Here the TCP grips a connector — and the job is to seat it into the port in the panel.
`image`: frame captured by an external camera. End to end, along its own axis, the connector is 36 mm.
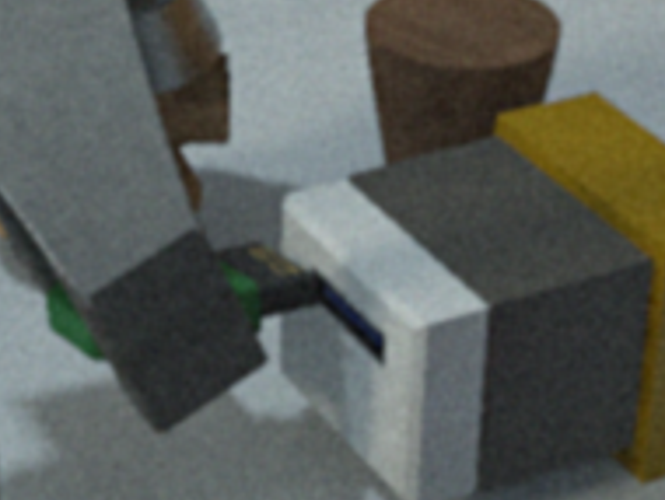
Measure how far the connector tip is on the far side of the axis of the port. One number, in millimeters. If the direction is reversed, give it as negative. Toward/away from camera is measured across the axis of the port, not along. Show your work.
Leading end at [288, 271], port at [348, 316]
Gap along the axis ≈ 2.4 mm
Pushed straight in, it lands at [302, 268]
Its miss has a component of 31.4 px further from the camera
Scale that way ≈ 2.87 px/mm
Offset = 31.4 / 2.87 = 10.9 mm
Final answer: 10.9

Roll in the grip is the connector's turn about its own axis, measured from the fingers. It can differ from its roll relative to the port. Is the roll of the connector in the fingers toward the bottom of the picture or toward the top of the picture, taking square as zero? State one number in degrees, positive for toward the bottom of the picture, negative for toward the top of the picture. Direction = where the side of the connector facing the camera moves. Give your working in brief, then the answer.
Across its leading end, its midline runs from [287, 257] to [290, 286]
Square in the fingers, that would run from [289, 258] to [288, 285]
So it's rolled about 14° toward the top of the picture
Final answer: -14

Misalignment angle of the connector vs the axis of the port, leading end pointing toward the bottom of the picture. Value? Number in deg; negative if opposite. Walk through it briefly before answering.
Leading end at [288, 271]
30 mm back along its center line: [107, 317]
If it were straight, that would be at [109, 320]
The difference has a component of 3.4 px toward the top of the picture
At about 6.8 px/mm, that's 3.4 / 6.8 = 0.5 mm
Its tail end leans asin(0.5 / 30) = 1° that way, so its leading end points toward the bottom of the picture
Final answer: 1

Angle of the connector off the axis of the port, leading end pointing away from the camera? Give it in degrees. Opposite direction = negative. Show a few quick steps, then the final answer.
If it were straight, the connector would be seen about 65° from end-on
It's seen about 67° from end-on
Its tail end leans 67 - 65 = 2° further from the camera, so its leading end points nearer to the camera
Final answer: -2

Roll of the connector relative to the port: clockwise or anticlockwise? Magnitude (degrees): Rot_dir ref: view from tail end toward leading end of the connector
Anticlockwise, 14°

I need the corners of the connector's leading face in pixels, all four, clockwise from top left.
[257, 240], [318, 275], [321, 304], [260, 268]

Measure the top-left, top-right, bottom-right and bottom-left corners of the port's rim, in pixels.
[314, 269], [385, 336], [383, 365], [313, 297]

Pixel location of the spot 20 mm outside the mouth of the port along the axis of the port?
[229, 350]

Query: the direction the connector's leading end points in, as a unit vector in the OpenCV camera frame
[0.89, -0.23, 0.40]
